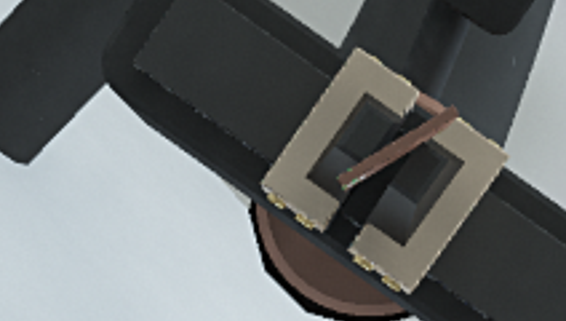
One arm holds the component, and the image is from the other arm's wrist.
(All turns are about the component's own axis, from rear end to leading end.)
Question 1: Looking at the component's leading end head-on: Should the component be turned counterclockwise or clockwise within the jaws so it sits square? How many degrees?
counterclockwise, 23.5°

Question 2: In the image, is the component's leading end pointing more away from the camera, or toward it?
toward

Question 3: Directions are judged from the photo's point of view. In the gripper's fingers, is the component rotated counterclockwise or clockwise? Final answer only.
clockwise
